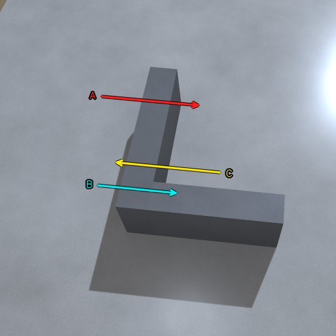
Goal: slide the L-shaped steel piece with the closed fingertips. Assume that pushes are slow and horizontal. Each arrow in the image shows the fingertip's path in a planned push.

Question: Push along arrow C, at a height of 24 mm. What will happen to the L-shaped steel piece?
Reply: It slides along with almost no turn.
